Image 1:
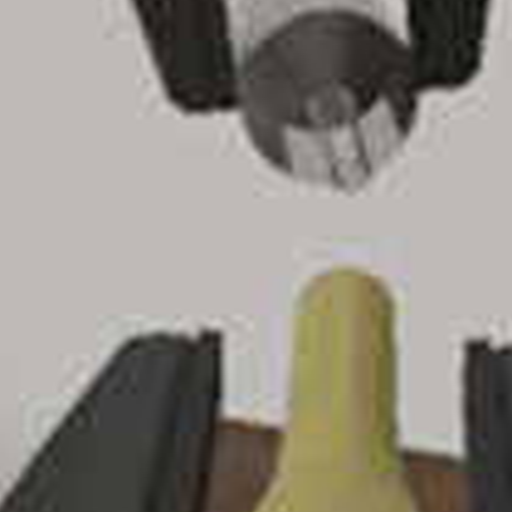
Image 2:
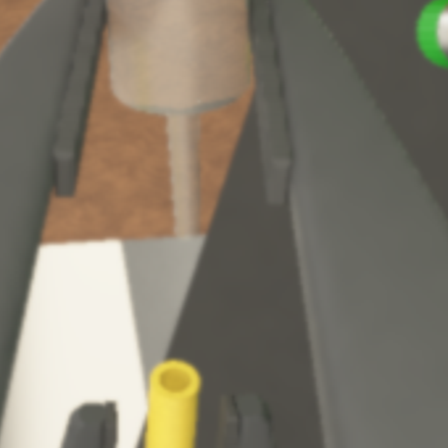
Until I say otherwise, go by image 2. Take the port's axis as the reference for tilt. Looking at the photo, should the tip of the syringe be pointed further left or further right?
It should be pointed further left.
